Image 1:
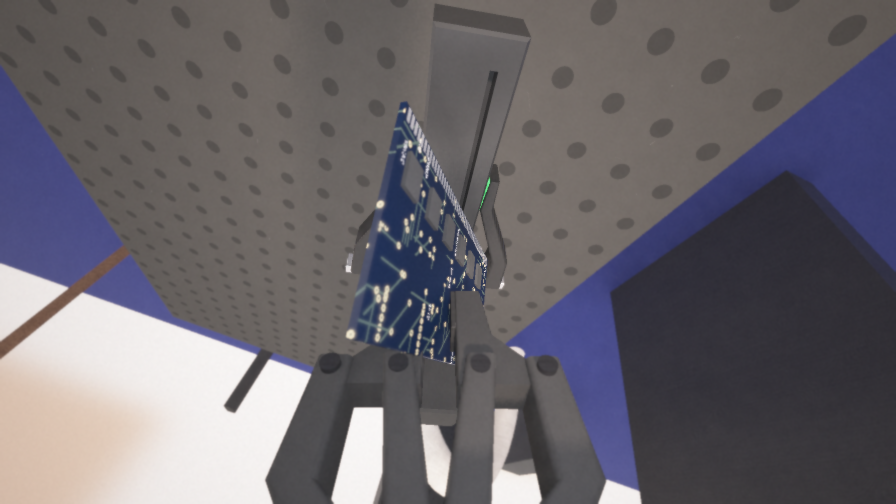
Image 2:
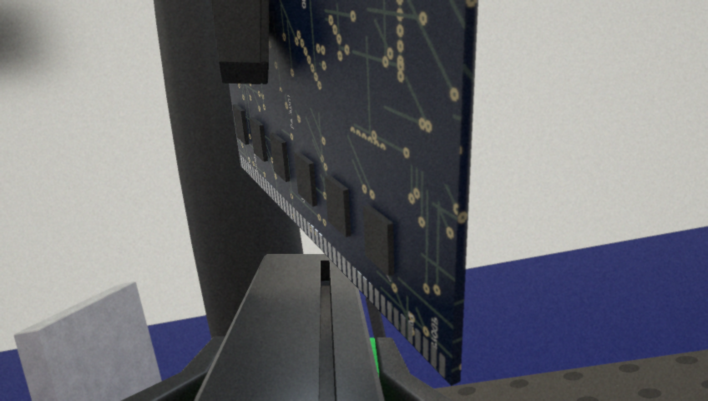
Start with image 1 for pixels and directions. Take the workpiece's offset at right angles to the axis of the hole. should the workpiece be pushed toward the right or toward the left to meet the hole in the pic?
toward the right

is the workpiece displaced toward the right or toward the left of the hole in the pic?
toward the left

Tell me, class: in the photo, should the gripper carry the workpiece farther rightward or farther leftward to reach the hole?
It should carry it farther rightward.

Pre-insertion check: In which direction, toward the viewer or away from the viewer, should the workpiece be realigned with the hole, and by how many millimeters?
Away from the viewer, 8.1 mm

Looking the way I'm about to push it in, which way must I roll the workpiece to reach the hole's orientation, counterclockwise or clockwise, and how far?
Clockwise, 24°.

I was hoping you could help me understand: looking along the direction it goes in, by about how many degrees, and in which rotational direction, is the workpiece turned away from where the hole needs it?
24° counterclockwise

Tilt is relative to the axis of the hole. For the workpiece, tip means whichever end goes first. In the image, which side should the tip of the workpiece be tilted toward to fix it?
Left

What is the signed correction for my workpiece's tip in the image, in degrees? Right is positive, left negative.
-8°

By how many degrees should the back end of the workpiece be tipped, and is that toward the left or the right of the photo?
8°, toward the right.

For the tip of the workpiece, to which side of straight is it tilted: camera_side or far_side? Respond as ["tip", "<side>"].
["tip", "camera_side"]

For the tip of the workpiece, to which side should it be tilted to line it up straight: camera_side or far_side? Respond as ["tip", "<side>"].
["tip", "far_side"]

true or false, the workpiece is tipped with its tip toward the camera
true

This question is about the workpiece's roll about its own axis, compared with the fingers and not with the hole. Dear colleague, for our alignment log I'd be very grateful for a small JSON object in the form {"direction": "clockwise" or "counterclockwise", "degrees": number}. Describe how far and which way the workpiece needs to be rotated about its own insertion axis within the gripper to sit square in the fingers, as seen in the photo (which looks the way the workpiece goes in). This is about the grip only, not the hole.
{"direction": "clockwise", "degrees": 18}
